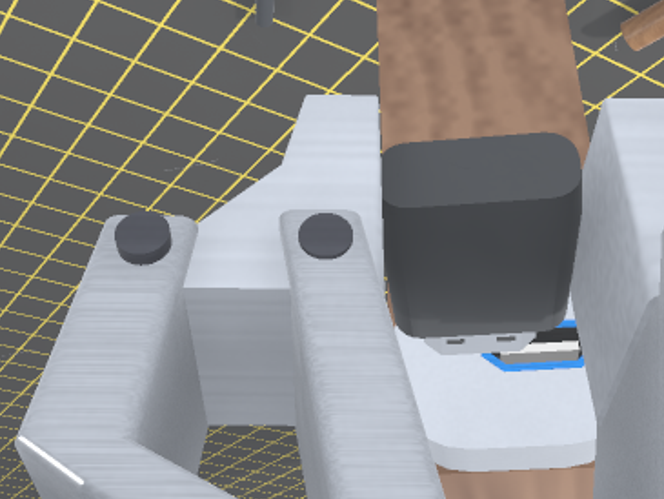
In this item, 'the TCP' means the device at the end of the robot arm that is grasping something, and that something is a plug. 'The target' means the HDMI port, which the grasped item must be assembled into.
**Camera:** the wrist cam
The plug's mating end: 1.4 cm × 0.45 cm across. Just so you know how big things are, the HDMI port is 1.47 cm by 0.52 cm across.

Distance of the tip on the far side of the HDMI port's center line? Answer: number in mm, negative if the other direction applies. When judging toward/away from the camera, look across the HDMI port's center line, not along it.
-7.0

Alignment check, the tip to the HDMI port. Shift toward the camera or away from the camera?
Away

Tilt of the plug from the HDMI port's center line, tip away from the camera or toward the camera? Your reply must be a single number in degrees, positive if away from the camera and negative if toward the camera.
0

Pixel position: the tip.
(479, 337)

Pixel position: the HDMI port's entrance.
(539, 345)

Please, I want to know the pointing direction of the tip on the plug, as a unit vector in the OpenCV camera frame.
[0.13, 0.55, 0.83]

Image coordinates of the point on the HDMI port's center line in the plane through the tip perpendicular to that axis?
(544, 291)

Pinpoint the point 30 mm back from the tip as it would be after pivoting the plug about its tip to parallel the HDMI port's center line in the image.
(475, 218)

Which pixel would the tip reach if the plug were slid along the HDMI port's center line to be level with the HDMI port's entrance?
(481, 387)
